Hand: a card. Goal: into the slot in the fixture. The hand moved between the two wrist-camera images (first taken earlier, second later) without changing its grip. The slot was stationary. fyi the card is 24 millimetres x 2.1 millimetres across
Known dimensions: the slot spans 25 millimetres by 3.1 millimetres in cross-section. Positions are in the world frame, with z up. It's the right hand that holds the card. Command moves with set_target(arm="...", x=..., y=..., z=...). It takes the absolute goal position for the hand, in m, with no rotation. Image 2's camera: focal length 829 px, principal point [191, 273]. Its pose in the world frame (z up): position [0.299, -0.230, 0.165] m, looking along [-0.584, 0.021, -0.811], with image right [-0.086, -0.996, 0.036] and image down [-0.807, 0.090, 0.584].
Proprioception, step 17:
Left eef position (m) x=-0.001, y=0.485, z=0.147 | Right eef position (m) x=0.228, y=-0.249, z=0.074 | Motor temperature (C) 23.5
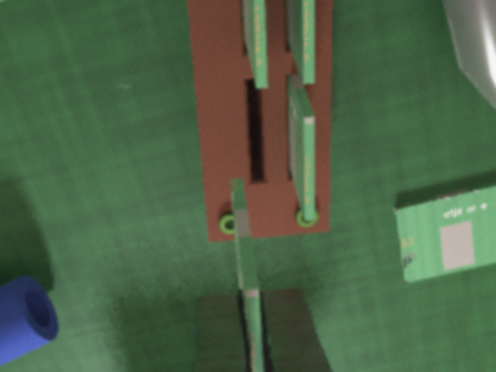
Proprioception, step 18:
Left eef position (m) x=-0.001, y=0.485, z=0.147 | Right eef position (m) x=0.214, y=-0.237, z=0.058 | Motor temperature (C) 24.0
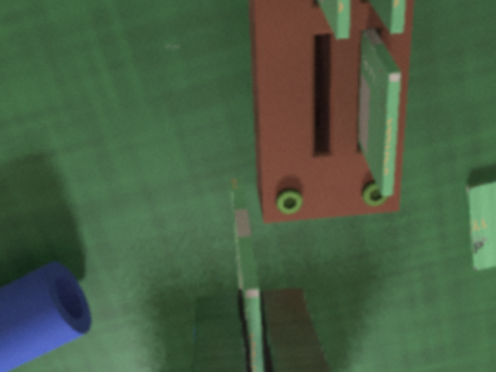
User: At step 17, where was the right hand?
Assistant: x=0.228, y=-0.249, z=0.074

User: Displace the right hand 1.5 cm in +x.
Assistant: set_target(arm="right", x=0.229, y=-0.237, z=0.058)
